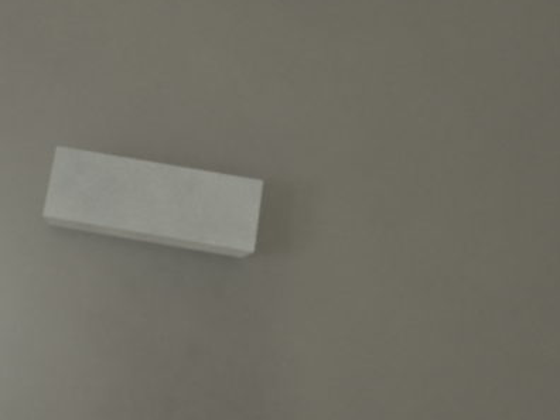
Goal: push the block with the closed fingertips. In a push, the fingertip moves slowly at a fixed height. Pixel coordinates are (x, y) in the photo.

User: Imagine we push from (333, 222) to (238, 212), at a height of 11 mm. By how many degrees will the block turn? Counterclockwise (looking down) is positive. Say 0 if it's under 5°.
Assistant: 0
